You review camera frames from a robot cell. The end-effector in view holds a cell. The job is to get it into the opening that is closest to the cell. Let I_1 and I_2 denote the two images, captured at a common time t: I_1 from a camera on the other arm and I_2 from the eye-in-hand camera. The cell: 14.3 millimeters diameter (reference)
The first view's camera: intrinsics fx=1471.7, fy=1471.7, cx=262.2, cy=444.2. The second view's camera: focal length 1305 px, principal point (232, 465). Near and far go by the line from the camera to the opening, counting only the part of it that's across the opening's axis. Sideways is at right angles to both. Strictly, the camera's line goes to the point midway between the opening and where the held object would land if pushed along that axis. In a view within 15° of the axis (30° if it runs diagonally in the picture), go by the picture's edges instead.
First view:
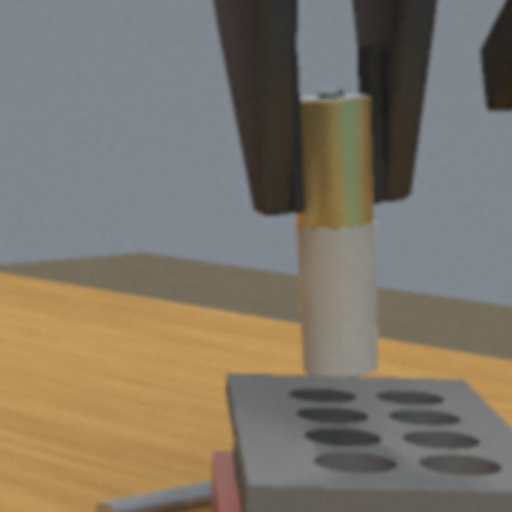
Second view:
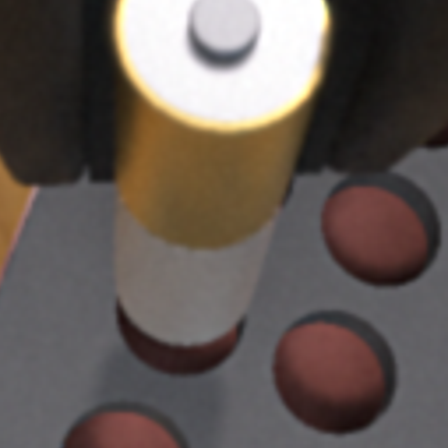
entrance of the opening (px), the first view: (343, 437)
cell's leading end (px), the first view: (340, 369)
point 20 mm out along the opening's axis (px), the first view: (348, 333)
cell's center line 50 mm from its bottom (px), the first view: (330, 97)
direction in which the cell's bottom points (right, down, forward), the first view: [0.05, 0.96, 0.28]
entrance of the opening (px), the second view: (181, 313)
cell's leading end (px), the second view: (184, 279)
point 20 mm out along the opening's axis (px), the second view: (211, 250)
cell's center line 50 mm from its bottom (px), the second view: (223, 28)
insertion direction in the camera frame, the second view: [-0.19, 0.20, 0.96]
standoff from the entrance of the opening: 13.4 mm
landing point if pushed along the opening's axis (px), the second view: (166, 318)
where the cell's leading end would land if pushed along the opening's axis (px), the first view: (336, 438)
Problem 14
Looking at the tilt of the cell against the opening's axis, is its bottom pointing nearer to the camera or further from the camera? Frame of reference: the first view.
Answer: further
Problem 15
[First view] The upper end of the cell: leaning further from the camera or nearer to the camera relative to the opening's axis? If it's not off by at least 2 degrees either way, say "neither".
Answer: nearer
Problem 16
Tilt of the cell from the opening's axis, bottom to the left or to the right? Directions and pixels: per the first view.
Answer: right
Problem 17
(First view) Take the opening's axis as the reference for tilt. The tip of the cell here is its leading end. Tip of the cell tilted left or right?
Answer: Right
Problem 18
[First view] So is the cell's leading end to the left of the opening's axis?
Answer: yes
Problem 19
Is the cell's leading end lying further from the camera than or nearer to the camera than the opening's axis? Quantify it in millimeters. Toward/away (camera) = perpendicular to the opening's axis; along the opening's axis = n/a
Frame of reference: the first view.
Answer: nearer, 1.4 mm
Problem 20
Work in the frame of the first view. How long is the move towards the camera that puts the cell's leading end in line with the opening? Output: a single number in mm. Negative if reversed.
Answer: -1.4
